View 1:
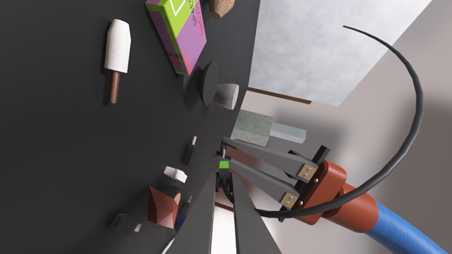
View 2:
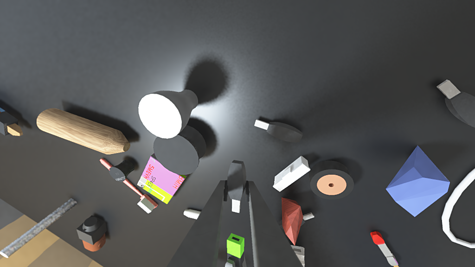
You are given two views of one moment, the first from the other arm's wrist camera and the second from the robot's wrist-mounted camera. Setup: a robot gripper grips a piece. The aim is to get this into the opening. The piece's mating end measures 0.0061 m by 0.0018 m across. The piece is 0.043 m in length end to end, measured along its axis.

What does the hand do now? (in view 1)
Roll the piece 8° clockwise, as seen from its back end. Then slide it straight in.

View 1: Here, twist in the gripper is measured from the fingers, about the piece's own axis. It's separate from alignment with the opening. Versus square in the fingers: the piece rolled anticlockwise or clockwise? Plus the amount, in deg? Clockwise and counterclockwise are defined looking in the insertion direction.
Hard to tell from this view: probably between 49° clockwise and 13° clockwise. I'd look again from closer, or from another side.
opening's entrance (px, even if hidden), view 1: x=223, y=167
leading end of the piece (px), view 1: x=223, y=155
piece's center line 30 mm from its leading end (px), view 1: x=223, y=146
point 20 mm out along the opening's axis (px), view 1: x=223, y=158
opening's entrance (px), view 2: x=235, y=238
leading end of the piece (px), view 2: x=235, y=211
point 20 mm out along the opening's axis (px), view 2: x=235, y=218
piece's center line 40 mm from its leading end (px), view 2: x=237, y=165
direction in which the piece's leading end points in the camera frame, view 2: [-0.03, 0.97, 0.25]
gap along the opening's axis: 26.7 mm
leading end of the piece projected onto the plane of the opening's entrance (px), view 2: x=235, y=238
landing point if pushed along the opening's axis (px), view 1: x=223, y=167
